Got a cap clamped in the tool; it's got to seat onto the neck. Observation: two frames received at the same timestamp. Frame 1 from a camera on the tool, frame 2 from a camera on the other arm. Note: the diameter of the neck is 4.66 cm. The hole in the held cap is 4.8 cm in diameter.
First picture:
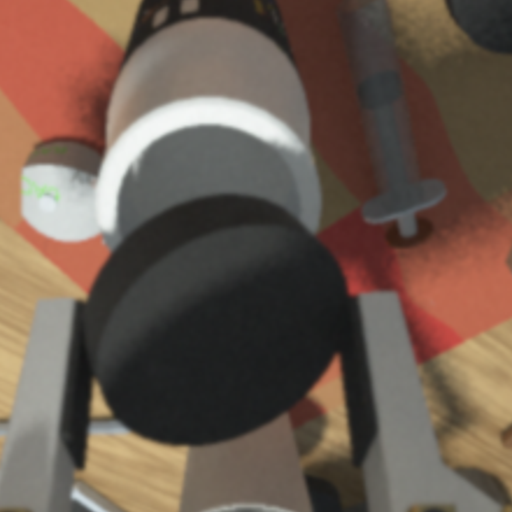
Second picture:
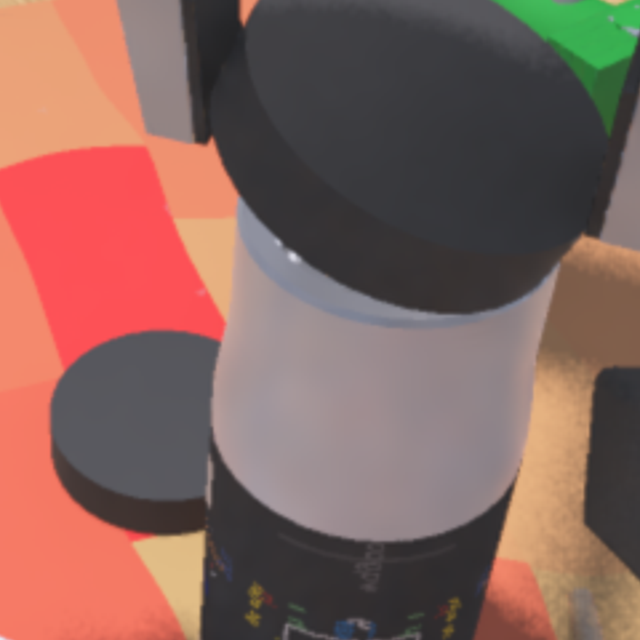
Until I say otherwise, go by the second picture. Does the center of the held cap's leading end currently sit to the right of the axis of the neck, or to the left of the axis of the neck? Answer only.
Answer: left
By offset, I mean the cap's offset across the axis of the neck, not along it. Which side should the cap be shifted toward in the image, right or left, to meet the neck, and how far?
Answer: Right, 2 mm
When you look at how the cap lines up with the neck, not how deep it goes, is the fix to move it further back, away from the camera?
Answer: Yes
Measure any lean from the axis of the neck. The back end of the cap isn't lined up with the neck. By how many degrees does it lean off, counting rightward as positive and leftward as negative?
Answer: +20.3°
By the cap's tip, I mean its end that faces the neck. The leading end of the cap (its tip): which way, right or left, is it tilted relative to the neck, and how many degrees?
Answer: Left, 20.3°
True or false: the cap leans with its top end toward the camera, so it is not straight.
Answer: True
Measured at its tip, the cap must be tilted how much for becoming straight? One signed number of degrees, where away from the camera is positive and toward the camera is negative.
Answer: -3.3°
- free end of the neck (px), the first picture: [208, 217]
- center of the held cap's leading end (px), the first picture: [206, 313]
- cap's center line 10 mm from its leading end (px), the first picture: [225, 343]
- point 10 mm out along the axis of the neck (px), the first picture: [208, 242]
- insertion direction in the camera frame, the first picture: [0.01, -0.71, 0.71]
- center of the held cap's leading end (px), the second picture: [388, 161]
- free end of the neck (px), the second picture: [399, 211]
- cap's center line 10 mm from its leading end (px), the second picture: [424, 109]
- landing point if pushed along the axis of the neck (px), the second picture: [373, 260]
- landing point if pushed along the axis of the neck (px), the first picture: [207, 265]
